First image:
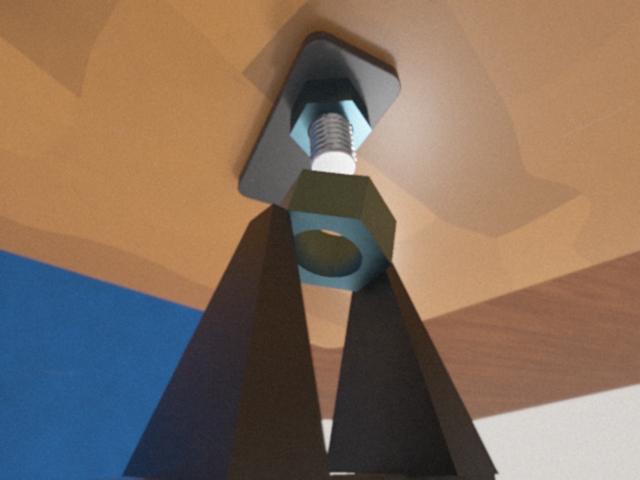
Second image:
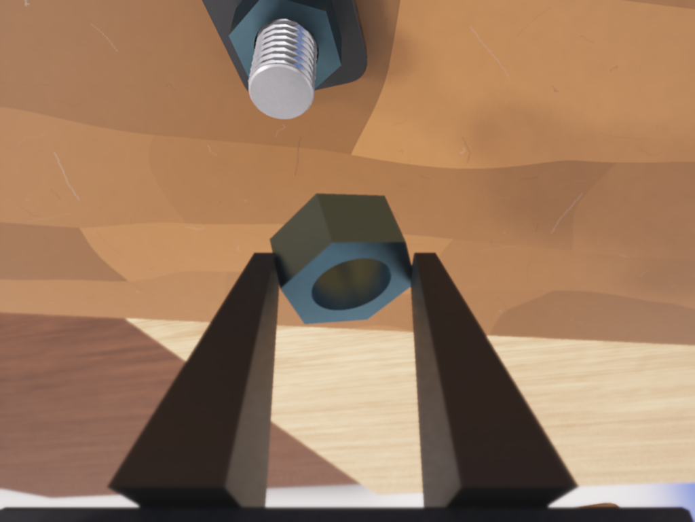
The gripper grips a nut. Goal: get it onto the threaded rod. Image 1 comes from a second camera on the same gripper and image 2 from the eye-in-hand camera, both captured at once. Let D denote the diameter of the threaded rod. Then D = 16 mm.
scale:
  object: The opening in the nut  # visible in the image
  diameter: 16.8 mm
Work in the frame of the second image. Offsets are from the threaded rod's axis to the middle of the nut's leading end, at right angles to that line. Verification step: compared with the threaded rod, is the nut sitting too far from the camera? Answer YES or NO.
YES

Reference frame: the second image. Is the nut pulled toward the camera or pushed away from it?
pushed

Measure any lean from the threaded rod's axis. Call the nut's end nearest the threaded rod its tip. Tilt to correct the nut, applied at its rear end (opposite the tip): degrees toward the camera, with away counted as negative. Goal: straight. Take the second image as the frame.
-7°

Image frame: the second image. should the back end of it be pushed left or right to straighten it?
left

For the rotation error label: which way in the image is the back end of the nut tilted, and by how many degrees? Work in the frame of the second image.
Right, 14°

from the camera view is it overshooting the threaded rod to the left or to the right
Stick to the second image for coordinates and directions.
to the right
